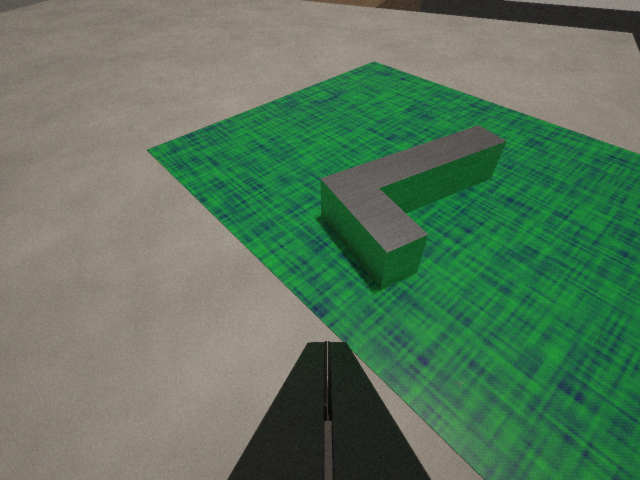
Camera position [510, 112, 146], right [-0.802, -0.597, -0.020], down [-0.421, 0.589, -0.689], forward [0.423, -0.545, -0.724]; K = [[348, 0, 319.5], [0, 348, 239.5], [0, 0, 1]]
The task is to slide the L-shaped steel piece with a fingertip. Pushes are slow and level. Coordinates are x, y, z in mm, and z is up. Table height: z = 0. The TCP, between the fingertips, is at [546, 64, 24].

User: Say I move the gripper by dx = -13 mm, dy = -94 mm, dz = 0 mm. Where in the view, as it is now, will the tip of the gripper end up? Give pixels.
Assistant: [456, 221]

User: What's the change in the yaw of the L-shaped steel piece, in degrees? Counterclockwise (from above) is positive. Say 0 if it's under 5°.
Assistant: 0
